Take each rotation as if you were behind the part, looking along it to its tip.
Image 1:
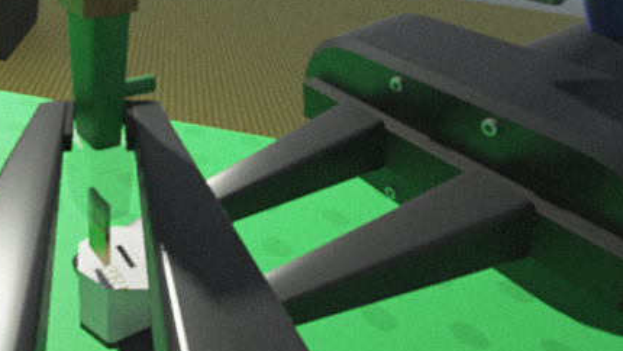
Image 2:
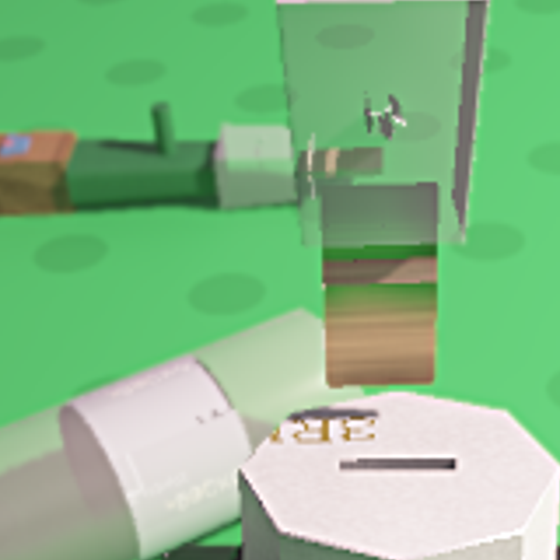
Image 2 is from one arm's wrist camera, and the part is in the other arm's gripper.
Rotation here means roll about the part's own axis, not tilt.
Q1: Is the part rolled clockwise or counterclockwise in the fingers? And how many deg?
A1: 26° counterclockwise
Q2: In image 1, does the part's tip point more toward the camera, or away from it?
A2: away
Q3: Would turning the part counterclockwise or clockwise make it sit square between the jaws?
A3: clockwise
